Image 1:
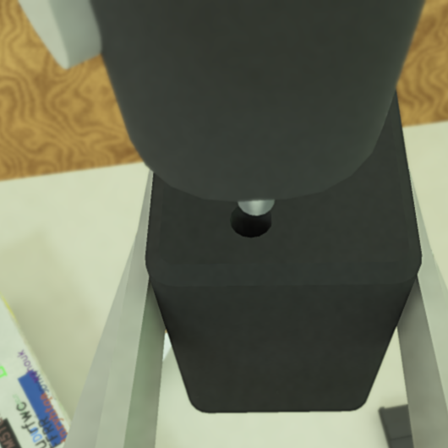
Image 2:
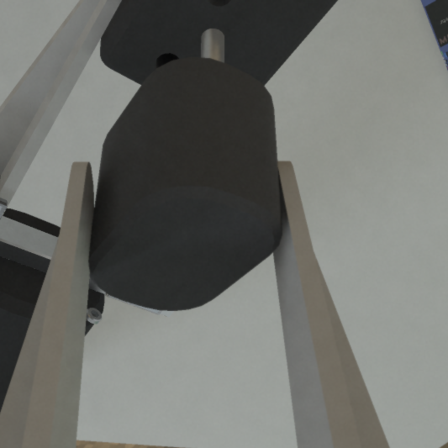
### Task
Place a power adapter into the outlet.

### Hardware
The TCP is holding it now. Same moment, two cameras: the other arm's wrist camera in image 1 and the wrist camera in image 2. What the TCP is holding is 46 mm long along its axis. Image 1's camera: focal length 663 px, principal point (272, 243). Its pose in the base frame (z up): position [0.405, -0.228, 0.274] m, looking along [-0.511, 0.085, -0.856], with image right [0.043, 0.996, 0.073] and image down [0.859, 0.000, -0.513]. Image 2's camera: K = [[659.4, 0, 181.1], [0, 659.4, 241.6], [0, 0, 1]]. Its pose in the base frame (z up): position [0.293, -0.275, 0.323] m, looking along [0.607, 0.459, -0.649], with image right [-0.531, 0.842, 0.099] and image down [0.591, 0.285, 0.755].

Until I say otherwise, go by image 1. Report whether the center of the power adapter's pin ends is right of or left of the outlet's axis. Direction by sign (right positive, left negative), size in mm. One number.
0.0
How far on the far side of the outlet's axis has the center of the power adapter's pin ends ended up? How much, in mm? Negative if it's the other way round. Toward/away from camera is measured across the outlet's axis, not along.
-3.3
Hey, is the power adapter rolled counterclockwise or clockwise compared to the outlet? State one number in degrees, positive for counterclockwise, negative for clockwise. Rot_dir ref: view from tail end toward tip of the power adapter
+4
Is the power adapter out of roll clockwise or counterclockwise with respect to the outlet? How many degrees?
Counterclockwise, 4°
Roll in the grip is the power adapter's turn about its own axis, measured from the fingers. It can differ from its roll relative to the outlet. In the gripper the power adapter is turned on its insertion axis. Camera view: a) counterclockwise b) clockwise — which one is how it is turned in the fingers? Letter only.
b
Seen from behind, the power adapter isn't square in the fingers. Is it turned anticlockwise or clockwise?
clockwise
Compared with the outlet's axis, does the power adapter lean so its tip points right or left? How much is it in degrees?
Left, 1°
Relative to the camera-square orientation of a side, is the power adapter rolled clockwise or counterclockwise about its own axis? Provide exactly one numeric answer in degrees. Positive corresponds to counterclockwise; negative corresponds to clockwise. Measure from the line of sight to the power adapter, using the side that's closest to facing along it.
+3
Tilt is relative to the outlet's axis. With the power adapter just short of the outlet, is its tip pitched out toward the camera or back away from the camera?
Back away from the camera
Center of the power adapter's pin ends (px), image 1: (250, 129)
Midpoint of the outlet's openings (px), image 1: (251, 162)
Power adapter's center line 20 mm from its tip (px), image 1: (249, 18)
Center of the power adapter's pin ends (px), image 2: (187, 69)
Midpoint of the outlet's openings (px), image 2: (192, 30)
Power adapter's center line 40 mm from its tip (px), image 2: (180, 233)
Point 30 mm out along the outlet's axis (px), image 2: (202, 116)
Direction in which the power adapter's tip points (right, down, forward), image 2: [0.03, -0.82, 0.57]
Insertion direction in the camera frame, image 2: [-0.05, -0.73, 0.69]
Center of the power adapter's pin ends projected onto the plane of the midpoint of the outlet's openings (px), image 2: (184, 42)
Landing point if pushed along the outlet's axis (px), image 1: (252, 181)
